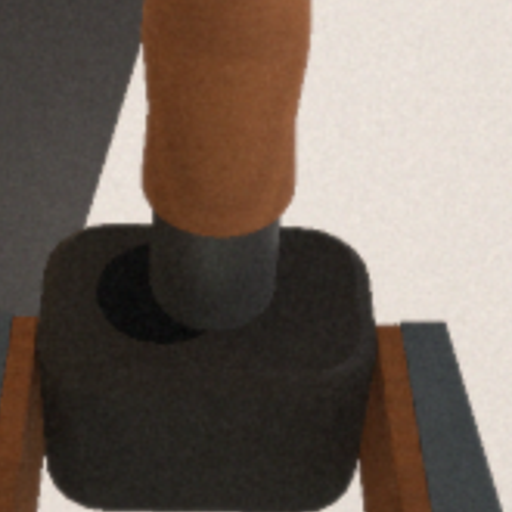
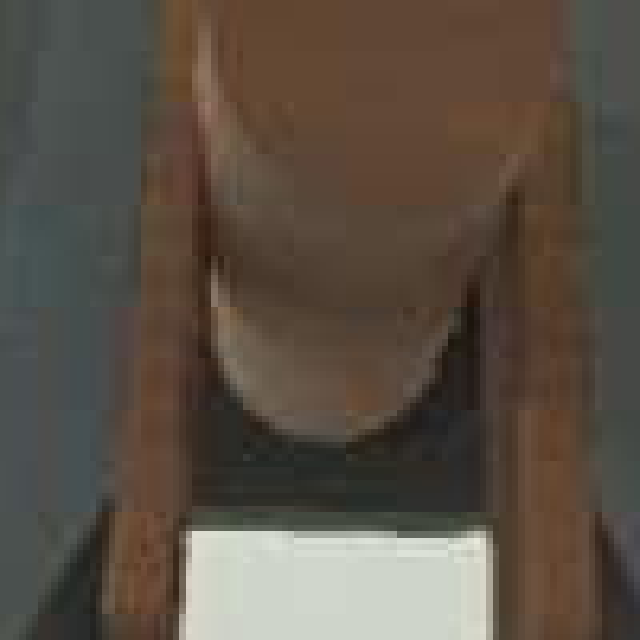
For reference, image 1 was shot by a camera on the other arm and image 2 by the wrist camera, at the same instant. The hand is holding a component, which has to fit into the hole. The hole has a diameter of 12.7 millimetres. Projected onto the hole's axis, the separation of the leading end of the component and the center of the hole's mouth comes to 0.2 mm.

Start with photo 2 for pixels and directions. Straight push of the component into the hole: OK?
No. Shift the component 5 mm right and 1 mm toward the top of the picture. Then push it straight in.
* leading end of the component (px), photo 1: (212, 284)
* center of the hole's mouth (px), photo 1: (163, 291)
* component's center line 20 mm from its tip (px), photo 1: (220, 132)
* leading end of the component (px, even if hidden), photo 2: (323, 351)
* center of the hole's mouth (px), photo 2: (396, 342)
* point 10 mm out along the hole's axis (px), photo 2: (404, 319)
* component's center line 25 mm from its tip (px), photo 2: (333, 292)
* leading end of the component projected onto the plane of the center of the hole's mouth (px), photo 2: (323, 351)
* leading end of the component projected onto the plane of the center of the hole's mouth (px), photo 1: (212, 286)
